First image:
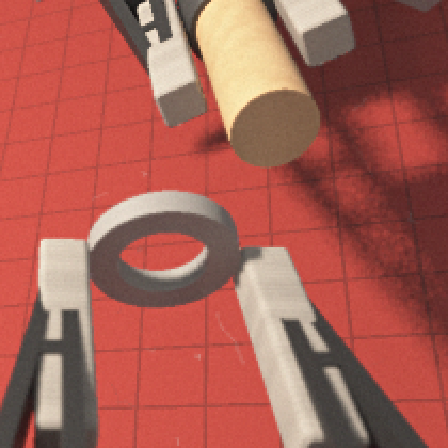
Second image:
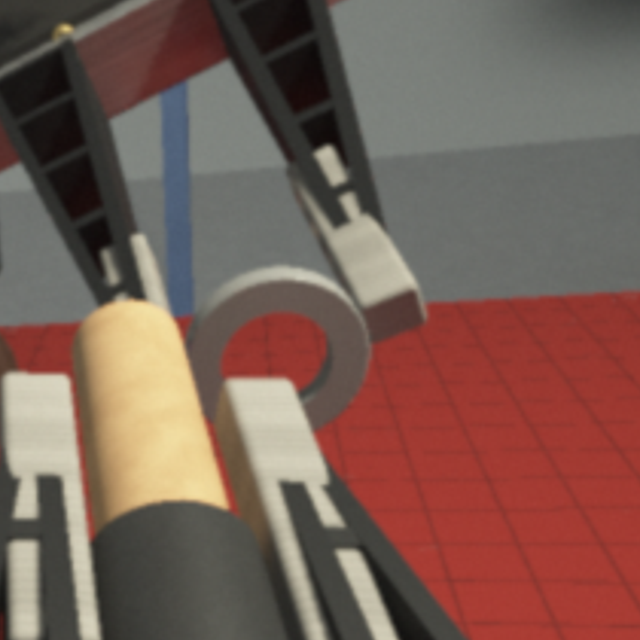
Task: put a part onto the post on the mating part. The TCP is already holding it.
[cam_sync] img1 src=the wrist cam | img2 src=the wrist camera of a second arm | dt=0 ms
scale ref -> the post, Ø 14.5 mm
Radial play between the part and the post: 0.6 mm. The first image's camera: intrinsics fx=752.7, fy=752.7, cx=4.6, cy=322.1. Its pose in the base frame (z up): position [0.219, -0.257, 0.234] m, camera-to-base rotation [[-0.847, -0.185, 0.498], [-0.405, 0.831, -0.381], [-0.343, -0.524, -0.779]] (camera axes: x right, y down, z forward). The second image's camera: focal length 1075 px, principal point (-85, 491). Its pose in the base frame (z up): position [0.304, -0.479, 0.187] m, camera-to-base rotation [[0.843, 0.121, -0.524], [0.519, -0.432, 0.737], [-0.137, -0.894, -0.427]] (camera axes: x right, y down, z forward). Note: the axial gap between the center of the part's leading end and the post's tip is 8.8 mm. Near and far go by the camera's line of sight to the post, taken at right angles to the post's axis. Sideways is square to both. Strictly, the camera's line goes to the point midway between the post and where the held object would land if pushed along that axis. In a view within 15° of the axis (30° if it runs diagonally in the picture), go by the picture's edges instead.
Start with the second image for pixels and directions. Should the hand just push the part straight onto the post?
Not yet. Swing the part's rear end 11 deg to the near side, pivoting on its leading end. Move the part 18.7 mm left and 15.9 mm to the near side. Then slide it straight on.
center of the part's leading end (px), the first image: (161, 242)
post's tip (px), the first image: (274, 129)
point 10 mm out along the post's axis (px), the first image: (287, 161)
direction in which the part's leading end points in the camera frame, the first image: [0.05, -0.82, 0.58]
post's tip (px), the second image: (125, 348)
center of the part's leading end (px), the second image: (276, 363)
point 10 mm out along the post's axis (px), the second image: (118, 311)
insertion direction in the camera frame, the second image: [-0.05, 0.63, -0.78]
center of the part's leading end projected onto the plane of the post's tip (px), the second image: (289, 397)
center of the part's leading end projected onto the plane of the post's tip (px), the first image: (156, 213)
